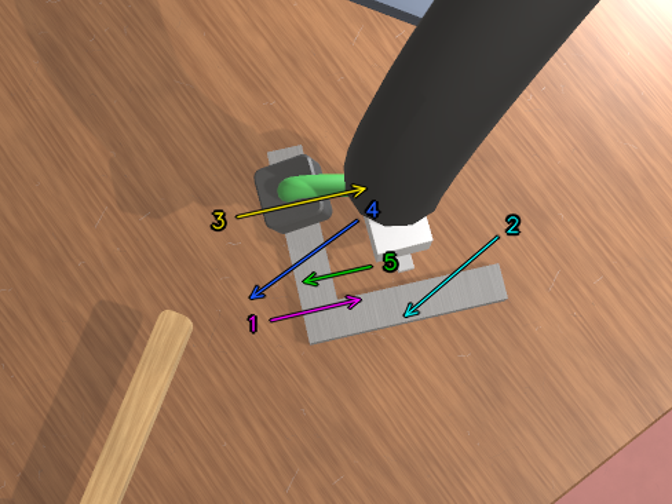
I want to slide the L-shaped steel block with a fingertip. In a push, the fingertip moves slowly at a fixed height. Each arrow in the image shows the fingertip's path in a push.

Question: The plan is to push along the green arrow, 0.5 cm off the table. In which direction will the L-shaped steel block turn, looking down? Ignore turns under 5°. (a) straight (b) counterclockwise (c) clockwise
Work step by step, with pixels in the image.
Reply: The push goes from (371, 266) to (304, 281).
In the image, it goes mostly left.
The center of mass is at (358, 269).
The push's line passes through the center of mass.
Pushing left, through the center of mass, slides it with almost no turn.
Answer: a
